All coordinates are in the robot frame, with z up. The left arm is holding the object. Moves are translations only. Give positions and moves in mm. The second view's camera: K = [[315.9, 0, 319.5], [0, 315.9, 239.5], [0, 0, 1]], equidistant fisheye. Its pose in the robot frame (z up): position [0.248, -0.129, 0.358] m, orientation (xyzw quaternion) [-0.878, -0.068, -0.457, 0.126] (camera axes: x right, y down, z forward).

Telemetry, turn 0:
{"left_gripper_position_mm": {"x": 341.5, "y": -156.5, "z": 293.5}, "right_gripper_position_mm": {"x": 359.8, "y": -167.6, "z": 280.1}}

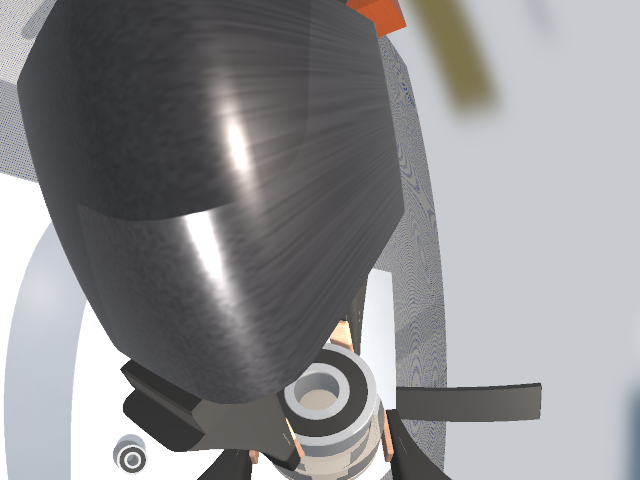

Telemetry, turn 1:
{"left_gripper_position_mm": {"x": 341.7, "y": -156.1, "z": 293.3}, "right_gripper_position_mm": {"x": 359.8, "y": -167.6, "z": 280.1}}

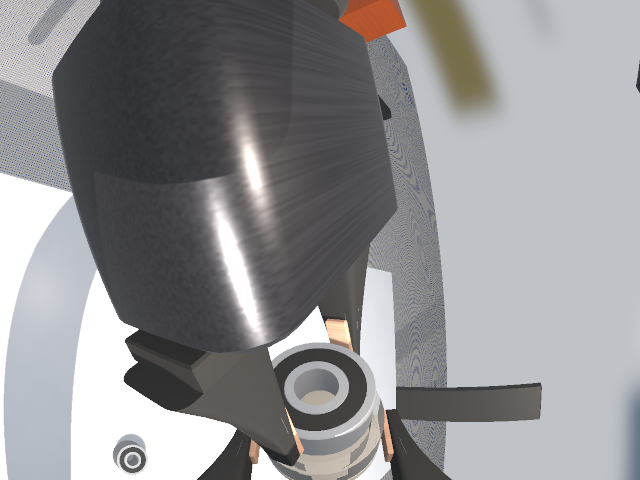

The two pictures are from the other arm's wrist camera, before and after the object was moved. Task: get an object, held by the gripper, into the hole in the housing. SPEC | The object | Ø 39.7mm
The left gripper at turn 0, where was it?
{"x": 341.5, "y": -156.5, "z": 293.5}

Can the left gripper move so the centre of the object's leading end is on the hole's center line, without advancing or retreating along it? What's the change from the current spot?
{"x": -0.2, "y": -0.1, "z": -0.2}
